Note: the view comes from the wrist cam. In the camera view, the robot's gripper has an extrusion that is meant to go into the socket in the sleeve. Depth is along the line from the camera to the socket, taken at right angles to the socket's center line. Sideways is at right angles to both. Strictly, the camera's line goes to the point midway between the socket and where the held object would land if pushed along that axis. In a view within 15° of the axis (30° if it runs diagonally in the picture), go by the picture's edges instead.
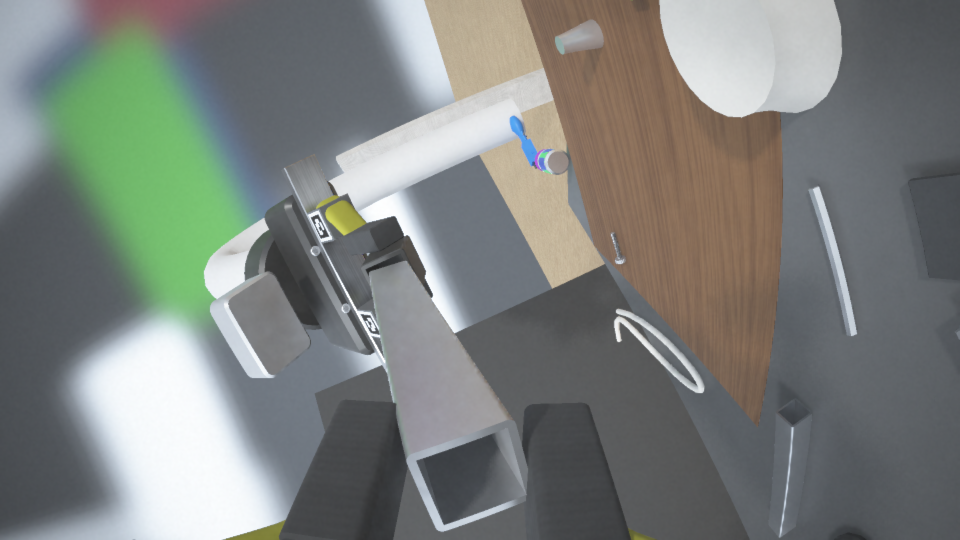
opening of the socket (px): (391,279)
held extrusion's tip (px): (393,285)
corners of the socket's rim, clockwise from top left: (365,269), (400,253), (417,288), (382,303)
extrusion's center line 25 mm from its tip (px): (400,303)
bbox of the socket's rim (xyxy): [365, 253, 417, 303]
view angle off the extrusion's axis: 14 degrees
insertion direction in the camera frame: [-0.05, -0.29, 0.95]
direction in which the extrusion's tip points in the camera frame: [-0.27, -0.19, 0.94]
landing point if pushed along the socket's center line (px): (396,276)
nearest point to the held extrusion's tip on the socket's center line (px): (388,287)

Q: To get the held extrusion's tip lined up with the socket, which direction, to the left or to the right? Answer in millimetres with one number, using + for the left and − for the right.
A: 2

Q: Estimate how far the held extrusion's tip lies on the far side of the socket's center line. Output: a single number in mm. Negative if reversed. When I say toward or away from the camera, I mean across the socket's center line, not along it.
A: -2

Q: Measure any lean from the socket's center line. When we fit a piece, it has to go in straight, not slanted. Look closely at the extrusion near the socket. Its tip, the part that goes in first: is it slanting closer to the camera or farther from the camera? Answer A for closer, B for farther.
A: B

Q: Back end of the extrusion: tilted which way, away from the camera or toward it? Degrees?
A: Toward the camera, 10°

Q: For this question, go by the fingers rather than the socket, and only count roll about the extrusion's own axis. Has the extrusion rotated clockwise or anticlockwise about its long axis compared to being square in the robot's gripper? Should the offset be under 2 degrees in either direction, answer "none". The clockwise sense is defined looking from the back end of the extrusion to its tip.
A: anticlockwise

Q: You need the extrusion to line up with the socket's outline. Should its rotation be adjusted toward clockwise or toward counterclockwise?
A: It should be adjusted toward counterclockwise.

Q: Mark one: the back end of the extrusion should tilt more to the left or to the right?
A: left
